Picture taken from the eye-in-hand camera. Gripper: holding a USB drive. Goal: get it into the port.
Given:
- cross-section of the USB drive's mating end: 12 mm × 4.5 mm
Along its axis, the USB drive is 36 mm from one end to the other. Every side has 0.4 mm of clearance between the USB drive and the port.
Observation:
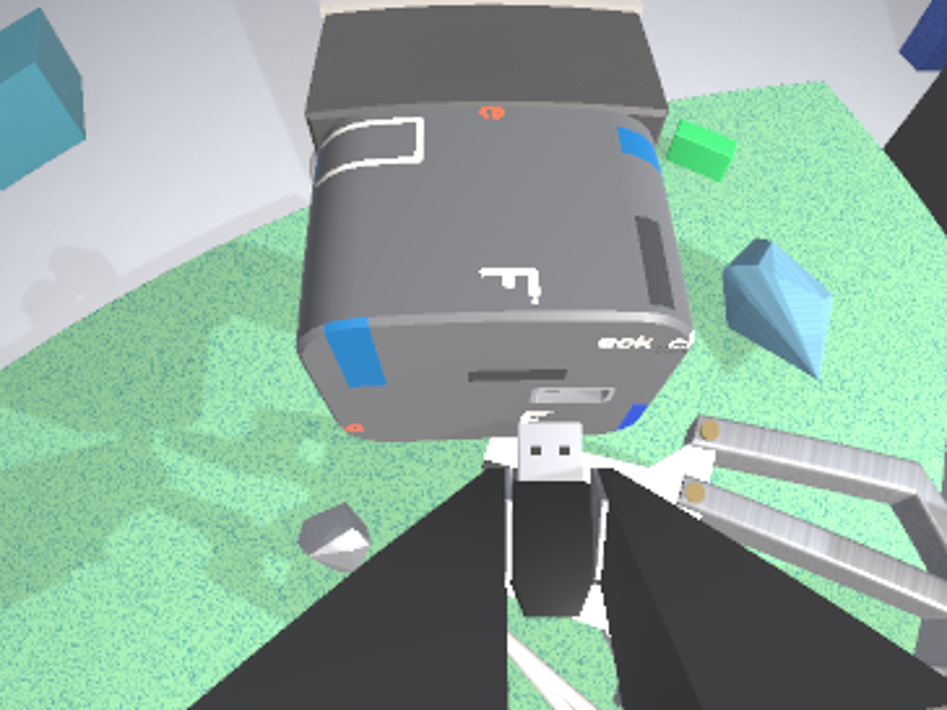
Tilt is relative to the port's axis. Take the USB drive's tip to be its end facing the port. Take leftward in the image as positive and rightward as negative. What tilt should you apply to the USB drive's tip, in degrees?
2.7°

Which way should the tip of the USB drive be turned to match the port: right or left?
Left

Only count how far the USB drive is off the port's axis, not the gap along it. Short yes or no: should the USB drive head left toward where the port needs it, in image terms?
No

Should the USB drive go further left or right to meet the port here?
right

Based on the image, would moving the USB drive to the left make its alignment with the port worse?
Yes

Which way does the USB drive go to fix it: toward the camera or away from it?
Toward the camera, 11 mm.
